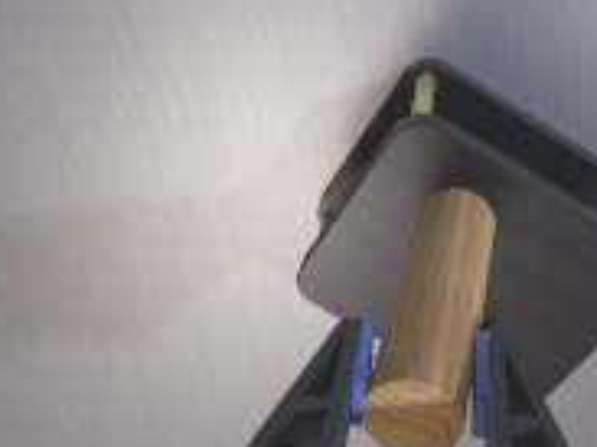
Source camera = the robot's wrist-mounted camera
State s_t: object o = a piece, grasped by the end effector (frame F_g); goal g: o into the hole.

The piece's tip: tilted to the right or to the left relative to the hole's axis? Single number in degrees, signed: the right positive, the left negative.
+5
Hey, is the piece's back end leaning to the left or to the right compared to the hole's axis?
Left
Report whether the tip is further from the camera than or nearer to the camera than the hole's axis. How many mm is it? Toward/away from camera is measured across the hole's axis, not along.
27.7 mm nearer
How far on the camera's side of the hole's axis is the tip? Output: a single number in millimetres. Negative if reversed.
+27.7
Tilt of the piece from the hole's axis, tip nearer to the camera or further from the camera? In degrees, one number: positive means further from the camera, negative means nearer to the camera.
+1
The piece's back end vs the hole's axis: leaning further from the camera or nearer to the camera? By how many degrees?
1° nearer
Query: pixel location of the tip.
(456, 222)
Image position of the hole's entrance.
(461, 311)
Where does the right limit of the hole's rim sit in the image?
(498, 312)
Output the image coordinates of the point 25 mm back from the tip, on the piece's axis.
(443, 280)
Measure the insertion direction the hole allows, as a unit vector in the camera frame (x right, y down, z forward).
[0.10, -0.55, 0.83]
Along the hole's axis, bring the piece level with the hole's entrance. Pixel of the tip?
(456, 220)
